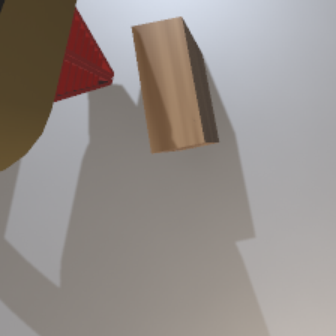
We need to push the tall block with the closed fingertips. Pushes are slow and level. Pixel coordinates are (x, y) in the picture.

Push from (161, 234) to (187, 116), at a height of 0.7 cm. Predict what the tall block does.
It slides along with almost no turn.
